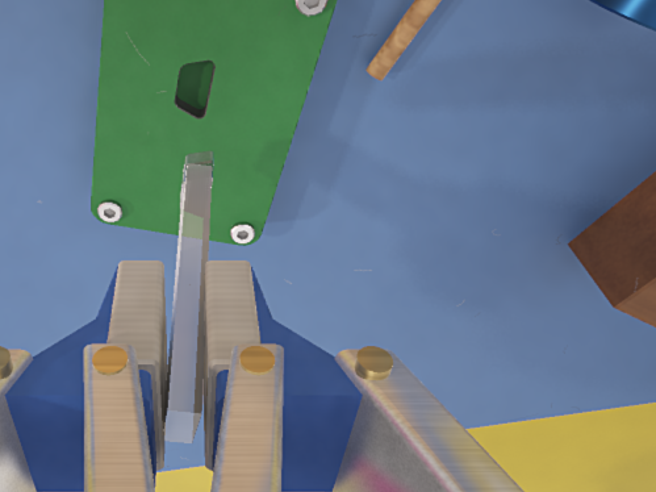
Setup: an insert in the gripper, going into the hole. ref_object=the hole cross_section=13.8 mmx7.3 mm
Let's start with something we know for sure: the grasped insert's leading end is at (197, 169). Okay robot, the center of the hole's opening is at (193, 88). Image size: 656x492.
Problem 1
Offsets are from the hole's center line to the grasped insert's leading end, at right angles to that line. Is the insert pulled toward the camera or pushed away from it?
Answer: pushed
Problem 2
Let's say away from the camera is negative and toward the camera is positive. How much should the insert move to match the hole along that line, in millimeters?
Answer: +10.7 mm
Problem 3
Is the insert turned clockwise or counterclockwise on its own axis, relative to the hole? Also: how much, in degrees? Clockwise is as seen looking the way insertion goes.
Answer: counterclockwise, 3 degrees
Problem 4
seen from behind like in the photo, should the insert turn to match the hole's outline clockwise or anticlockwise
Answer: clockwise
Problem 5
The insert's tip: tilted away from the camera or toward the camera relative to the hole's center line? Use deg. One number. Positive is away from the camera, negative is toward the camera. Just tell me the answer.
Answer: -12
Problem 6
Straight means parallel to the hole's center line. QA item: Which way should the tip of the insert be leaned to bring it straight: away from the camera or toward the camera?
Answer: The tip should be leaned 12° away from the camera.
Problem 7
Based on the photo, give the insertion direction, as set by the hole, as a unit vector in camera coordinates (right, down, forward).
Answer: [0.05, -0.66, 0.75]
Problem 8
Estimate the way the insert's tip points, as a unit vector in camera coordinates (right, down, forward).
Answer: [0.05, -0.80, 0.60]
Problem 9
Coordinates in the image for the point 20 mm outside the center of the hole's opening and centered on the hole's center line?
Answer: (189, 130)
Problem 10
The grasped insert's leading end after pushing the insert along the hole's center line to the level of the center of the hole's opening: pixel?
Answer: (199, 132)
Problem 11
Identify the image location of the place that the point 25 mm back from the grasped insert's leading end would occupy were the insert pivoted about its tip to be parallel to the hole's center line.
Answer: (192, 241)
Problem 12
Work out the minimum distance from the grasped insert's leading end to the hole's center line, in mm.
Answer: 11.0 mm
